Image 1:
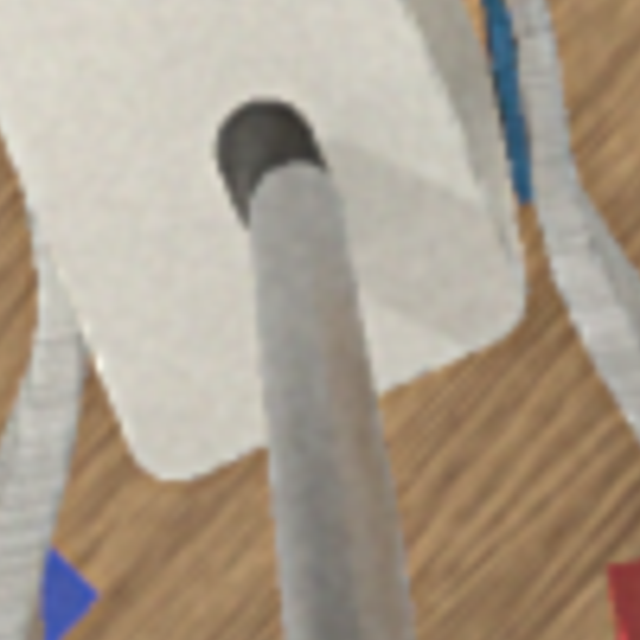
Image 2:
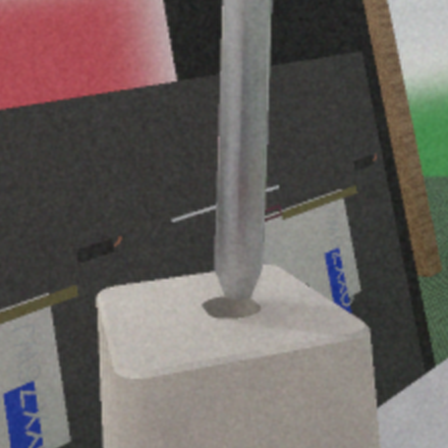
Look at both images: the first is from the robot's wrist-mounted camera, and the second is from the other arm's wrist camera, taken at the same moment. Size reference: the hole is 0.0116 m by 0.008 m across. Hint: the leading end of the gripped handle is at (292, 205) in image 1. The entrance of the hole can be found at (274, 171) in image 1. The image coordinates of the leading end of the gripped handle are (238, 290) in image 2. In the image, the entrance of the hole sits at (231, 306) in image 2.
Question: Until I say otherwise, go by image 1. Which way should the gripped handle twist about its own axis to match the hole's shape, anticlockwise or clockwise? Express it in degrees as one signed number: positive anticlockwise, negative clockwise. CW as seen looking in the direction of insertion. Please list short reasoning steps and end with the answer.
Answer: Across its leading end, its midline runs from (265, 208) to (319, 203)
Matched to the hole, that would run from (267, 217) to (317, 193)
So it's rolled about 21° clockwise
=> 21

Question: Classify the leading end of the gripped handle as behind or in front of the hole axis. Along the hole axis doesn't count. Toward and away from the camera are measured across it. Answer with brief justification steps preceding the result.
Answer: Image 1: leading end at (292, 205), hole at (274, 171)
Image 2: leading end at (238, 290), hole at (231, 306)
Let g be the gap along the axis, d the offset away from image 1's camera, and s the offset to the right in image 1
s ≈ 1.7 mm
In image 1 it looks 2.2 mm out along the axis: 0.35 g + 0.93 d - 0.01 s = 2.2
In image 2 it looks 2.0 mm out along the axis: 0.96 g - 0.27 d - 0.08 s = 2.0
Solving: g = 2.6 mm, d = 1.4 mm
=> behind

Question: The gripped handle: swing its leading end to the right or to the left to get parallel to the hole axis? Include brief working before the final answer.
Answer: Leading end at (292, 205)
30 mm back along its center line: (325, 448)
If it were straight, that would be at (269, 399)
The difference has a component of 62.4 px to the right
At about 16.04 px/mm, that's 62.4 / 16.04 = 3.9 mm
Its back end leans asin(3.9 / 30) = 7° that way, so its leading end points to the left
=> right

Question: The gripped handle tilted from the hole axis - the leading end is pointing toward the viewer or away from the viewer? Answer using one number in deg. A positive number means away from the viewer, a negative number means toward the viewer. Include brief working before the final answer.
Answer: If it were straight, the gripped handle would be seen about 22° from end-on
It's seen about 28° from end-on
Its back end leans 28 - 22 = 6° away from the viewer, so its leading end points toward the viewer
=> -6

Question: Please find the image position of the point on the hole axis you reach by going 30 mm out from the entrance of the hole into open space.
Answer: (247, 353)

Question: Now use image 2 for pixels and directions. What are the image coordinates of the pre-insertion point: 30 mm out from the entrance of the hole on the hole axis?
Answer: (217, 105)

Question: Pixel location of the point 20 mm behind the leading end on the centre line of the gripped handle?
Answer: (242, 155)

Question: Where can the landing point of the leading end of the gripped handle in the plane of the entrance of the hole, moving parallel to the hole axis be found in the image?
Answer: (239, 309)

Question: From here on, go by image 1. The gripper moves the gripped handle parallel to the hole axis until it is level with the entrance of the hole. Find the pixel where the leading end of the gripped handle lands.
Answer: (294, 192)
